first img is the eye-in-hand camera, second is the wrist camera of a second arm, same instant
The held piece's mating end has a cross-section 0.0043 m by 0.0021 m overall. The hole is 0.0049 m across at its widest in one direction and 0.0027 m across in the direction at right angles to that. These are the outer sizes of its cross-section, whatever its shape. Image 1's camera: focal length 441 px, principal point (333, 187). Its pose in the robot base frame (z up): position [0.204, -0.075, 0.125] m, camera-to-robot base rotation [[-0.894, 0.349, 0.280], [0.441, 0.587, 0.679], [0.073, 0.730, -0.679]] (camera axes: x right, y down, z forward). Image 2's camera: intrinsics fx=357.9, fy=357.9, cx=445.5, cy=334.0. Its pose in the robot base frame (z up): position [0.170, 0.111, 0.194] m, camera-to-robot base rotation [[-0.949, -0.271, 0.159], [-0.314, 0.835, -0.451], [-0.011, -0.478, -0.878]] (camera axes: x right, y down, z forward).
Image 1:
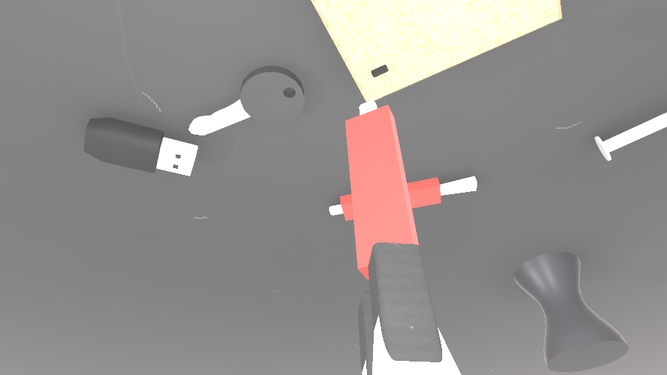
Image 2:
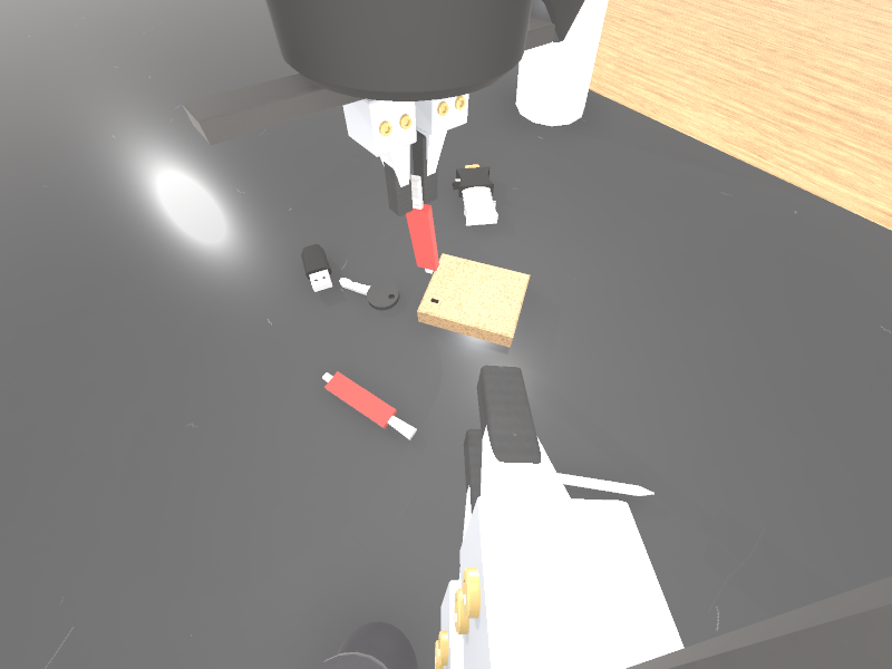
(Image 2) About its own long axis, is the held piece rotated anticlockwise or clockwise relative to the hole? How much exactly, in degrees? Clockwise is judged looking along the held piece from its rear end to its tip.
1° clockwise

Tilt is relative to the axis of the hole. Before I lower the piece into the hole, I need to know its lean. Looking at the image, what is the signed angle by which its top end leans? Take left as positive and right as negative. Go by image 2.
3°

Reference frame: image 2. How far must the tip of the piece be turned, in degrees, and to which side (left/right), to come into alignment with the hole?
3 degrees, left

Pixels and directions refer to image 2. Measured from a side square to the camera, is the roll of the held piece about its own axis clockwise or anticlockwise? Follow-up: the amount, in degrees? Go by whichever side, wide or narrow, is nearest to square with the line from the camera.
Unclear from this view: somewhere between 41° clockwise and 3° anticlockwise. A closer look or another angle would help.

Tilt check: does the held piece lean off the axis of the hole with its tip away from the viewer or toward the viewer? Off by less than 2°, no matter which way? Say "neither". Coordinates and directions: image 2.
neither

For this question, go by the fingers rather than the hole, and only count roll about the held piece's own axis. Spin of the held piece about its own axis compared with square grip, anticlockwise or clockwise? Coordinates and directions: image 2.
Anticlockwise

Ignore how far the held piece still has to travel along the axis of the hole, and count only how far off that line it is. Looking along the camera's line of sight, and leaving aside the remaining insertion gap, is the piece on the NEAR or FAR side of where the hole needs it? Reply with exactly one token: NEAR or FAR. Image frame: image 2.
FAR

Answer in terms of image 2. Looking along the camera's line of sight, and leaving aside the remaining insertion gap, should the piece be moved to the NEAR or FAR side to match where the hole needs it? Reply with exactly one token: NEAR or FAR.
NEAR
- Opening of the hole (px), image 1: (379, 71)
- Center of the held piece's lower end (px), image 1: (367, 104)
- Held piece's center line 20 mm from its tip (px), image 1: (375, 161)
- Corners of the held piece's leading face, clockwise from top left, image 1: (360, 104), (372, 99), (375, 104), (362, 108)
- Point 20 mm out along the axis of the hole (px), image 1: (390, 113)
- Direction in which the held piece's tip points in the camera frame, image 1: [-0.04, -0.77, 0.64]
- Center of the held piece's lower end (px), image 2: (429, 271)
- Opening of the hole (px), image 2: (434, 300)
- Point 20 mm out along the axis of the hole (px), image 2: (433, 280)
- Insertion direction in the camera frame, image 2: [0.01, 0.48, 0.88]
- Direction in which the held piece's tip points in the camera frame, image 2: [0.07, 0.47, 0.88]
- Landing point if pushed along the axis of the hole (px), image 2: (431, 292)
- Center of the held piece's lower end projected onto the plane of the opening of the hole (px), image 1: (359, 63)

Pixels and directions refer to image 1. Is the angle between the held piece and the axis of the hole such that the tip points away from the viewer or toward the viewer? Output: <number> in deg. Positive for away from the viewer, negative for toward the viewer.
-2

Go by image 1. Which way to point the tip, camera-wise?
Away from the camera.

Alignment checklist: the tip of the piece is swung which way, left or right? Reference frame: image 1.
right

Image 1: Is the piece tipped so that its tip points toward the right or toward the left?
Its tip points toward the right.
